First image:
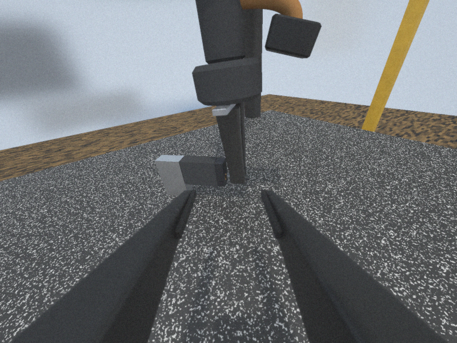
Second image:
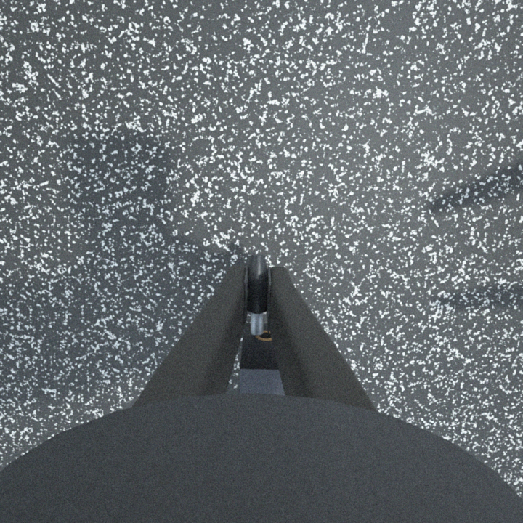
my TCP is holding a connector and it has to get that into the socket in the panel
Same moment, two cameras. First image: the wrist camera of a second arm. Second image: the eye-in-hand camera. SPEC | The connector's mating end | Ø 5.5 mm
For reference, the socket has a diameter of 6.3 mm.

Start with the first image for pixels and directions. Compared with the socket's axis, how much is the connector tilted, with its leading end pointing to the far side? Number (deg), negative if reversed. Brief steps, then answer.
If it were straight, the connector would be seen about 76° from end-on
It's seen about 80° from end-on
Its back end leans 80 - 76 = 4° to the far side, so its leading end points to the near side
Answer: -4
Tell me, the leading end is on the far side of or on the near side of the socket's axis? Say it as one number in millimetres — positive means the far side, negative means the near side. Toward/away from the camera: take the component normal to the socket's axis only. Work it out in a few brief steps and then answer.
The first image: leading end at (226, 175), socket at (225, 176)
The second image: leading end at (256, 334), socket at (266, 335)
Let g be the gap along the axis, d the offset away from the first image's camera, and s the offset downward in the first image
s ≈ -2.3 mm
In the first image it looks 1.2 mm out along the axis: 0.97 g + 0.24 d = 1.2
In the second image it looks -4.1 mm across the axis (right is positive): -0.83 d + 0.56 s = -4.1
Solving: g = 0.4 mm, d = 3.4 mm
Answer: 3.4
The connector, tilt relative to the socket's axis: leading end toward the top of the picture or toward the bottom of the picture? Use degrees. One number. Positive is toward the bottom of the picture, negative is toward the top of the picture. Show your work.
Leading end at (226, 175)
30 mm back along its center line: (245, 177)
If it were straight, that would be at (245, 176)
The difference has a component of 1.6 px toward the bottom of the picture
At about 0.66 px/mm, that's 1.6 / 0.66 = 2.4 mm
Its back end leans asin(2.4 / 30) = 5° that way, so its leading end points toward the top of the picture
Answer: -5
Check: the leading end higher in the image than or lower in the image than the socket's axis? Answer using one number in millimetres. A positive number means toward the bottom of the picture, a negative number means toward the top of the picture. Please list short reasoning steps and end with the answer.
Leading end at (226, 175), socket at (225, 176)
Gap along the axis ≈ 0.3 mm
Pushed straight in, it lands at (226, 175)
Its miss has a component of 1.5 px toward the top of the picture
Scale that way ≈ 0.65 px/mm
Offset = 1.5 / 0.65 = 2.3 mm
Answer: -2.3
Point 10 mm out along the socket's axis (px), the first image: (232, 177)
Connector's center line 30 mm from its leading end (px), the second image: (257, 266)
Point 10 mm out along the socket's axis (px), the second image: (266, 314)
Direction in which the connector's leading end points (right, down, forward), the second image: [-0.02, 0.99, 0.17]
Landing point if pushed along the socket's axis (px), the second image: (256, 335)
